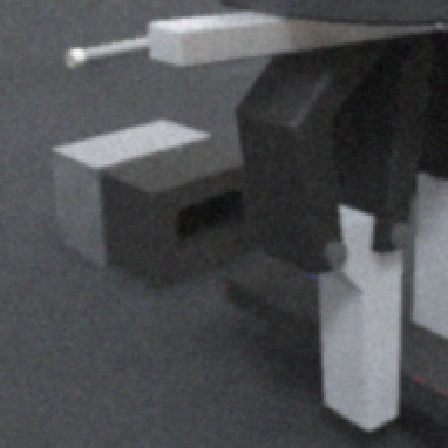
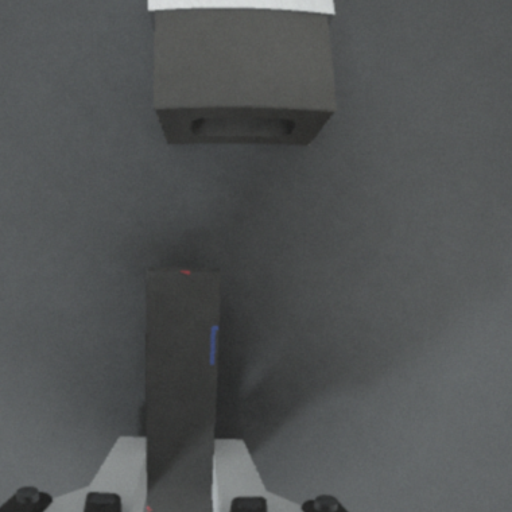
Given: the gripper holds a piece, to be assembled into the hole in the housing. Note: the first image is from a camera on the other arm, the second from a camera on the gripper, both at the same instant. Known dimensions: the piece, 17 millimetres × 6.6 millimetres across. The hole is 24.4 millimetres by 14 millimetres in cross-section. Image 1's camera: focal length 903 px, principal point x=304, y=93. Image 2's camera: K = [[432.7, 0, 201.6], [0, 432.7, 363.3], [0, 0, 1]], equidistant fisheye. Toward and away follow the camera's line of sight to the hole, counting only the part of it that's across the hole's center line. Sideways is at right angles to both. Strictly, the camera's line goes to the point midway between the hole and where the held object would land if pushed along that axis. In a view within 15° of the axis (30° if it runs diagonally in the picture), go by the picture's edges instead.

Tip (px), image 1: x=251, y=278
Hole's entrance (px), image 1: x=211, y=221
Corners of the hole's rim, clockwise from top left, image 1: x=174, y=210, x=243, y=186, x=245, y=231, x=178, y=257
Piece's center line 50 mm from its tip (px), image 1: x=400, y=355
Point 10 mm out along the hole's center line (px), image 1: x=234, y=230
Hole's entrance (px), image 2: x=242, y=127
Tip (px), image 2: x=184, y=267
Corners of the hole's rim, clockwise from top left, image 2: x=189, y=118, x=298, y=119, x=288, y=137, x=192, y=136
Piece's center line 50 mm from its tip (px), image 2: x=180, y=464
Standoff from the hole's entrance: 34 mm
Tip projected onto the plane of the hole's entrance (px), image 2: x=182, y=129
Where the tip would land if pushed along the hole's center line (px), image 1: x=170, y=239
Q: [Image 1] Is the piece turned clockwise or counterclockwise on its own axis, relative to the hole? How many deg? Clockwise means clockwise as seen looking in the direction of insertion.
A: Clockwise, 2.7 degrees
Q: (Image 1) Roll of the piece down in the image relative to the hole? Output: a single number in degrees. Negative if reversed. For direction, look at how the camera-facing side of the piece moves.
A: -2.7
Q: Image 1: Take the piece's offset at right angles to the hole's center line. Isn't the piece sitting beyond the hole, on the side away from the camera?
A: No
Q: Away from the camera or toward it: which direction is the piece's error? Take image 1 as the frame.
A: Toward the camera.
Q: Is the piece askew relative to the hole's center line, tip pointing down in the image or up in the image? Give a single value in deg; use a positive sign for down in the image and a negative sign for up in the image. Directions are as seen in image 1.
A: -1.3
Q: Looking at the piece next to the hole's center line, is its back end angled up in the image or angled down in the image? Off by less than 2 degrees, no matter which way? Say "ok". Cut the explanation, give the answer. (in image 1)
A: ok
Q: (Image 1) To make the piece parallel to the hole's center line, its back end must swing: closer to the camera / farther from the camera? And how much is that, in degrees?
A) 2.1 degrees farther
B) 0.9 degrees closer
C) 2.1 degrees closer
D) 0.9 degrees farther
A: A
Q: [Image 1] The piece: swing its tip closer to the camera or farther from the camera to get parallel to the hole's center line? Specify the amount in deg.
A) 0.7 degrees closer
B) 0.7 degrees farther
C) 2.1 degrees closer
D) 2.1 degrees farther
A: C
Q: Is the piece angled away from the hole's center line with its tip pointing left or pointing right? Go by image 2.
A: Right
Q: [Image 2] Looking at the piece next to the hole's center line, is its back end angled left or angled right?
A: Left
